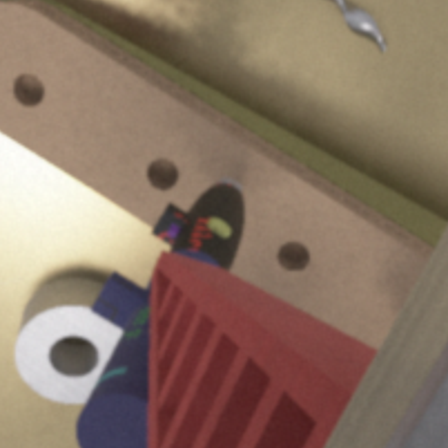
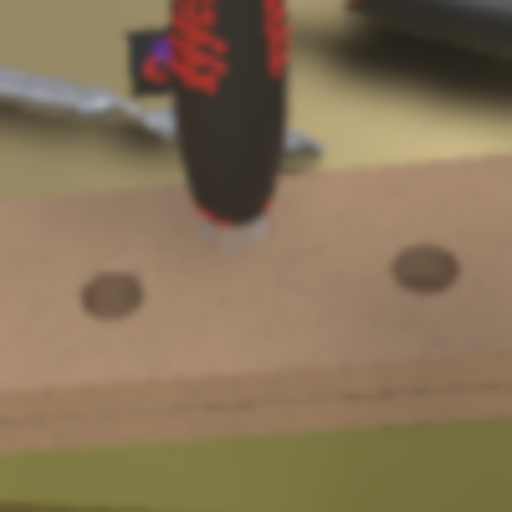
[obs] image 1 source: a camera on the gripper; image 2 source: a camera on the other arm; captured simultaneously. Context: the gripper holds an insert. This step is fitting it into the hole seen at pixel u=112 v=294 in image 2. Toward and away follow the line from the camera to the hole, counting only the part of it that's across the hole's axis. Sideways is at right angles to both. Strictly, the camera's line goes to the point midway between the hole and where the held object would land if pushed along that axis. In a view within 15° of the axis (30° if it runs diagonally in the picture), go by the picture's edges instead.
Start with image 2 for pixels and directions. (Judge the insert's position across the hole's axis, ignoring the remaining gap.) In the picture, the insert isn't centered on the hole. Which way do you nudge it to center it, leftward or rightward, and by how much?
Leftward, 14 mm

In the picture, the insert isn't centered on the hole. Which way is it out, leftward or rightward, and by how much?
Rightward, 14 mm

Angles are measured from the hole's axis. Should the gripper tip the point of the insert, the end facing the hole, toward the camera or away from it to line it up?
Toward the camera

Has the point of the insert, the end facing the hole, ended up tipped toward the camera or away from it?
Away from it

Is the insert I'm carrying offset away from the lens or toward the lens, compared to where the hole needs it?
It's offset away from the lens.

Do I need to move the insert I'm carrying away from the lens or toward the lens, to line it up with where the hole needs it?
I need to move it toward the lens.
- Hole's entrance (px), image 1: [162, 174]
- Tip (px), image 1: [228, 192]
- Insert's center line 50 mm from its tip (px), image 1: [186, 292]
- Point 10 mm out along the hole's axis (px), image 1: [153, 186]
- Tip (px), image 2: [233, 230]
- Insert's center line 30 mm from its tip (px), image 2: [229, 55]
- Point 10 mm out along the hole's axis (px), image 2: [104, 239]
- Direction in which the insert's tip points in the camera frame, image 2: [0.20, 0.54, 0.82]
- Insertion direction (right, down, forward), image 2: [0.21, 0.59, 0.78]
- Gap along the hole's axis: 3 mm
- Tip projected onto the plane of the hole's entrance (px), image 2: [234, 246]
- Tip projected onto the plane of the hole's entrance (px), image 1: [229, 188]
